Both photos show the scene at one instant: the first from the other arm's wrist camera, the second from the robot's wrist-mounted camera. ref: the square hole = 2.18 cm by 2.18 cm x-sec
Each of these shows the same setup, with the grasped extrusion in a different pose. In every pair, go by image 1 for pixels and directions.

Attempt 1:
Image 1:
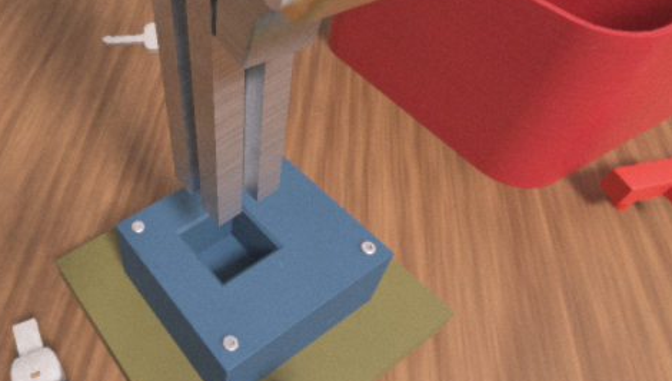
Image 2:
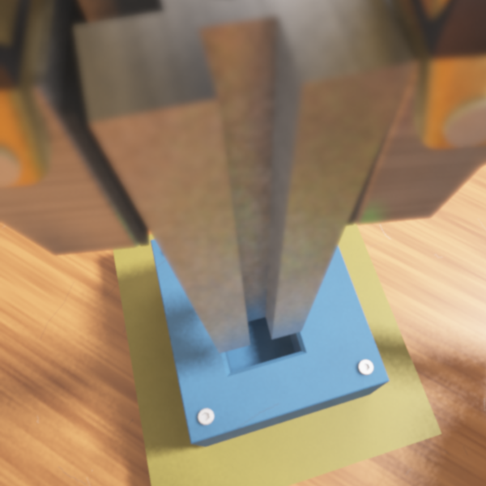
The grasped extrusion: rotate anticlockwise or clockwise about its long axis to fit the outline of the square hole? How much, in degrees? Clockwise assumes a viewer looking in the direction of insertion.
Anticlockwise, 1°

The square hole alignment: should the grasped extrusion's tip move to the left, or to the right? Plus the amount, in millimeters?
Right, 1.9 mm

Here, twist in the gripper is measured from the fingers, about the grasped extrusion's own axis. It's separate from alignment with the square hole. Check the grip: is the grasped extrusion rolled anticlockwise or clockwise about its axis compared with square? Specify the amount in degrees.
Anticlockwise, 9°

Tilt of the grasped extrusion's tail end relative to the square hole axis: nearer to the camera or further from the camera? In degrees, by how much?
Nearer, 3°

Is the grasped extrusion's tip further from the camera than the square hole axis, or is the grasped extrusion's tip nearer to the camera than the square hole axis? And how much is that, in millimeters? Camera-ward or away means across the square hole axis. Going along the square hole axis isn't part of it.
Nearer, 0.4 mm
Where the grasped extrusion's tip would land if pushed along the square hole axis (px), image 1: (222, 239)

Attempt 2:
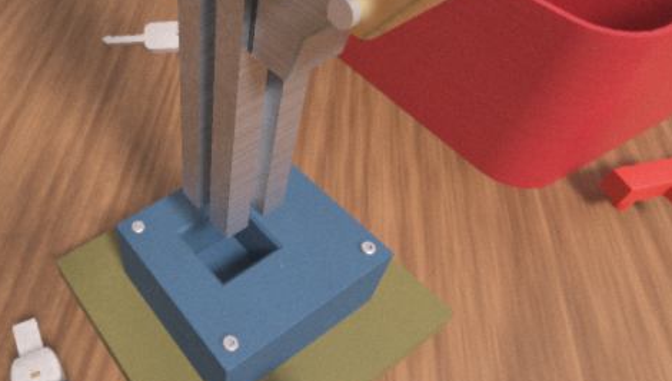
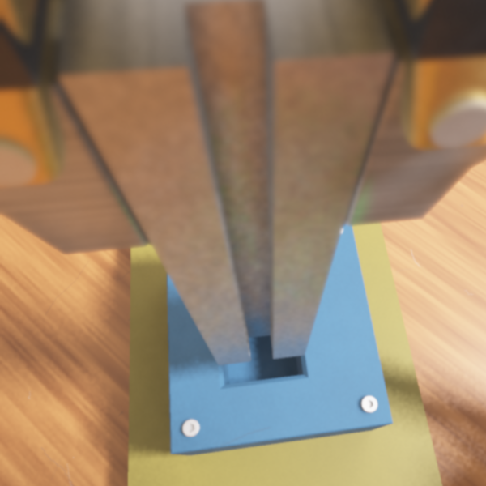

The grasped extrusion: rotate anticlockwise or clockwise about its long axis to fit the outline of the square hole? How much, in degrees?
0°

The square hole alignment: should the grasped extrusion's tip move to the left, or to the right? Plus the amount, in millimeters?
0.0 mm

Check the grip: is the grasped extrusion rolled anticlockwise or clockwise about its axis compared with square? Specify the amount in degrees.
0°

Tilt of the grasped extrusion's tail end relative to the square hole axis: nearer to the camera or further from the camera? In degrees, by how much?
0°

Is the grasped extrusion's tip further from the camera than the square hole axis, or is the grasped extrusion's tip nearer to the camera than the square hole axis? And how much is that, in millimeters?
0.0 mm
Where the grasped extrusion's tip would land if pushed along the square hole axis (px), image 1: (228, 238)

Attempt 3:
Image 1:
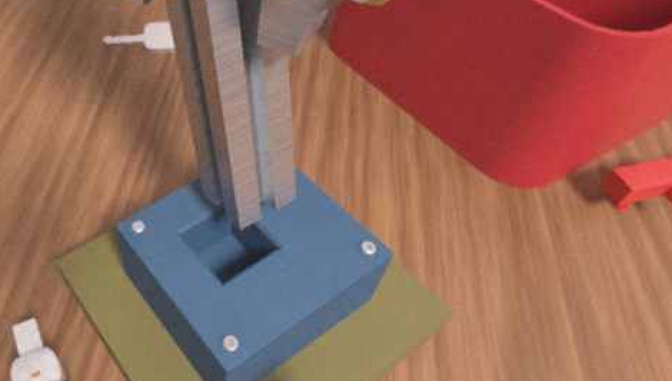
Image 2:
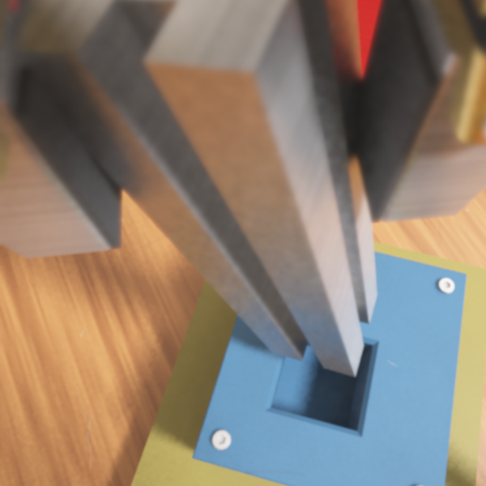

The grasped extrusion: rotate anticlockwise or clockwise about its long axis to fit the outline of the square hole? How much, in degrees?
Anticlockwise, 4°

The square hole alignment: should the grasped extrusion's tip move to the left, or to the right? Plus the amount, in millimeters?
Left, 4.7 mm

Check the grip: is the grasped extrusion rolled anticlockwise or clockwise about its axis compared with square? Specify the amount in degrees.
Clockwise, 26°

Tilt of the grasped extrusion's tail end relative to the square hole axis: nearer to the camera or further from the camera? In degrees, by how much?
Further, 8°

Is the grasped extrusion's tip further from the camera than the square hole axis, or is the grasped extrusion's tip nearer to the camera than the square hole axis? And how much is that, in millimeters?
Further, 8.6 mm
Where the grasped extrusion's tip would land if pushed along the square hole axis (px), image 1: (245, 218)

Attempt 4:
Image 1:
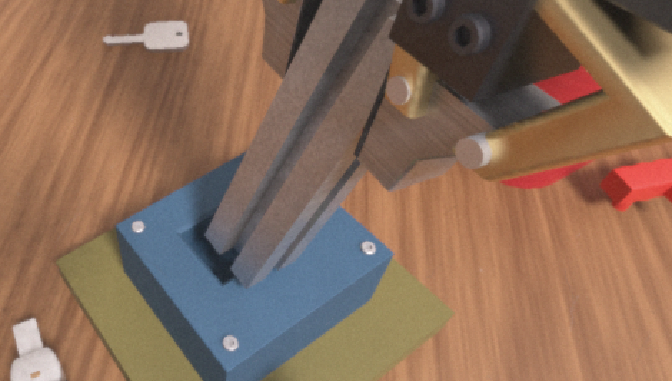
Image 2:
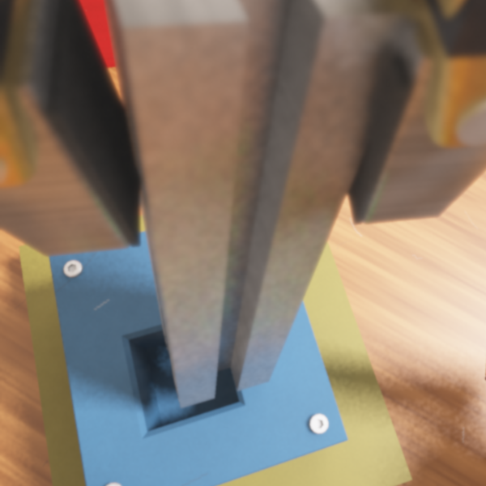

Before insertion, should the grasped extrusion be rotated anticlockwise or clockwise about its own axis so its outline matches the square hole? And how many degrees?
0°

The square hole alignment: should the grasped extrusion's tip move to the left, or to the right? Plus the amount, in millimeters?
Left, 6.7 mm

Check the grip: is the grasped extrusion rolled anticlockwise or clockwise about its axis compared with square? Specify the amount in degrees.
Anticlockwise, 12°

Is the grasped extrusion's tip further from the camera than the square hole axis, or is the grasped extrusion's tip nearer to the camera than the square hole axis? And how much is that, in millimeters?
Nearer, 5.3 mm
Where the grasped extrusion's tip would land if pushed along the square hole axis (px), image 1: (248, 256)

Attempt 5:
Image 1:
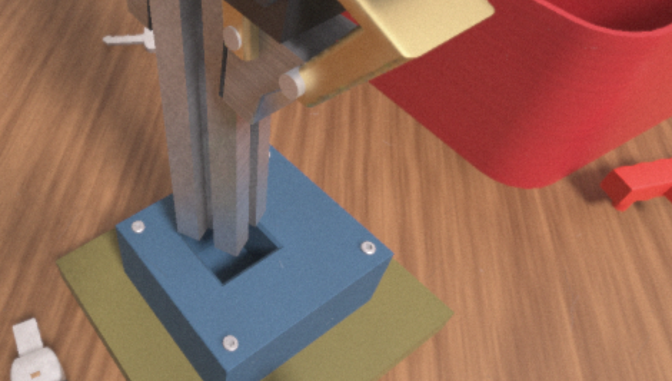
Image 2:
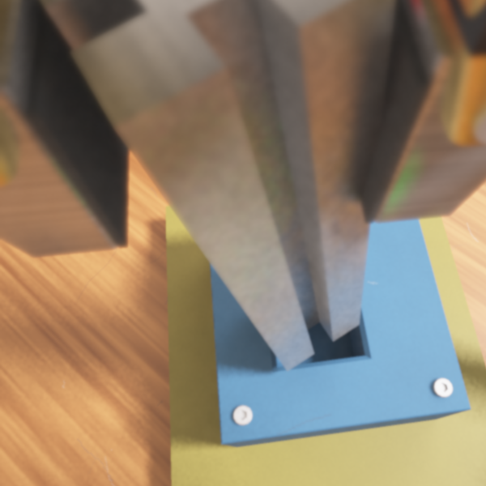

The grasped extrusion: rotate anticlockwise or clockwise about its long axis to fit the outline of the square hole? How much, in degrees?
Clockwise, 25°

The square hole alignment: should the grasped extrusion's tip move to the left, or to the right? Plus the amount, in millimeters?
Right, 2.4 mm

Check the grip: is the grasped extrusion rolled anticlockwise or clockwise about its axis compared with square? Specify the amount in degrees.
Anticlockwise, 25°

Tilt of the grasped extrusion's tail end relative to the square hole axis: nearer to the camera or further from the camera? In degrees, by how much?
Further, 4°

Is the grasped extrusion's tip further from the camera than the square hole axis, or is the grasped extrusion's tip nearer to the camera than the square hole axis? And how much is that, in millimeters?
Further, 2.7 mm
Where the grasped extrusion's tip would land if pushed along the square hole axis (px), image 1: (221, 230)
